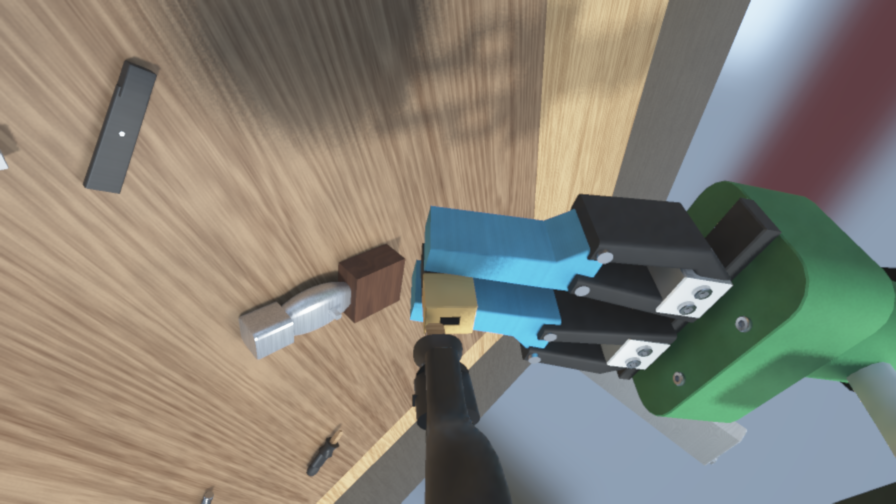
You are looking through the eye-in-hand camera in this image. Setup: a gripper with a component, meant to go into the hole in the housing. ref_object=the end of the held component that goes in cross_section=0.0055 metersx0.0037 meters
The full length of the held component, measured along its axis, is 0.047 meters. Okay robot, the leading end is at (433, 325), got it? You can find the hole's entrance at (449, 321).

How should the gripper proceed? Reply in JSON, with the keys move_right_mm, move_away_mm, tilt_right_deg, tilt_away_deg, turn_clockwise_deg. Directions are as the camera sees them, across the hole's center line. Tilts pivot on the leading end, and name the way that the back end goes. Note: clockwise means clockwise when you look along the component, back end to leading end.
{"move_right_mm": 5.0, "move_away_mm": 0.5, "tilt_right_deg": -3, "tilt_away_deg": 18, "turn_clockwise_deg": 1}
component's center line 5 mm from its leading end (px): (435, 335)
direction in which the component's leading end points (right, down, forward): [-0.11, -0.44, 0.89]
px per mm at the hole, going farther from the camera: 2.0
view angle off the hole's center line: 54 degrees
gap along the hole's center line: 1.5 mm
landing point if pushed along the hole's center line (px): (433, 321)
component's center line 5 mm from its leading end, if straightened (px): (434, 339)
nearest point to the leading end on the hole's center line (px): (450, 325)
